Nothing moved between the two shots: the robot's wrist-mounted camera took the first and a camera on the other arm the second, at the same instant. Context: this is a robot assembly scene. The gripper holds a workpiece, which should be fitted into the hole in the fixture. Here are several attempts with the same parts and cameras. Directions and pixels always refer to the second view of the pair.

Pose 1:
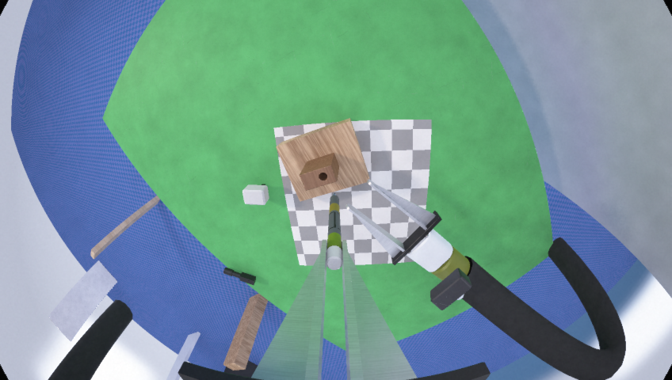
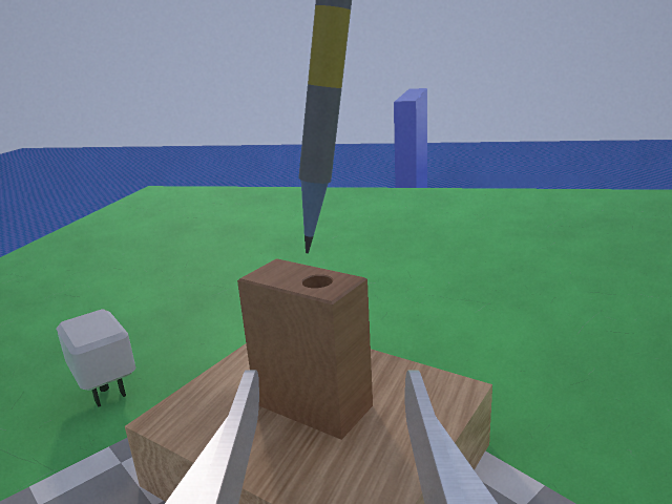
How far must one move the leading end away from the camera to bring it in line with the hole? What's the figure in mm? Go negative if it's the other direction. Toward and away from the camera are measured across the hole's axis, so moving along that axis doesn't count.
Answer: 20.0
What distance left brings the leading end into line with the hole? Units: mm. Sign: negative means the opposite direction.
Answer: -2.6
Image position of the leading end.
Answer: [307, 252]
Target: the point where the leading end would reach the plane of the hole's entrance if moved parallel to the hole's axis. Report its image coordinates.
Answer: [311, 307]
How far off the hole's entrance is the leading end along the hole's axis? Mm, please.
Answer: 19.1 mm

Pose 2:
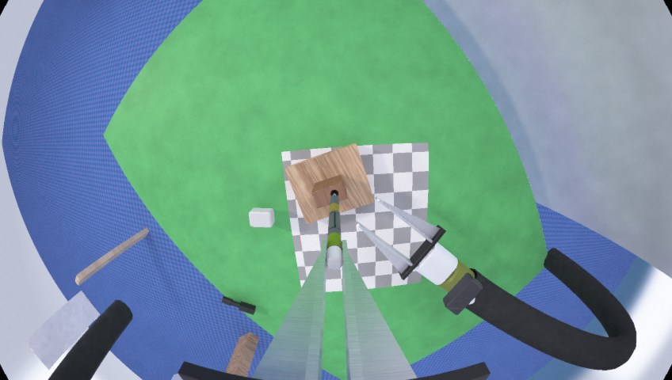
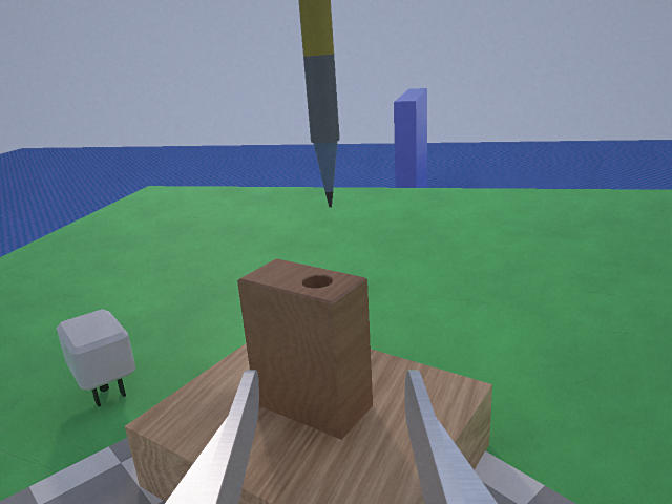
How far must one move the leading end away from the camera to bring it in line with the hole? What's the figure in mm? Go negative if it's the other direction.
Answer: -4.6
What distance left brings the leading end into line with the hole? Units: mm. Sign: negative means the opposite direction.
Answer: 6.6
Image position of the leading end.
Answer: [330, 207]
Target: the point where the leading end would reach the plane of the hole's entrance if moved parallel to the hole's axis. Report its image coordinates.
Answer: [334, 274]
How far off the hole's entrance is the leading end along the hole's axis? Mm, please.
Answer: 26.0 mm
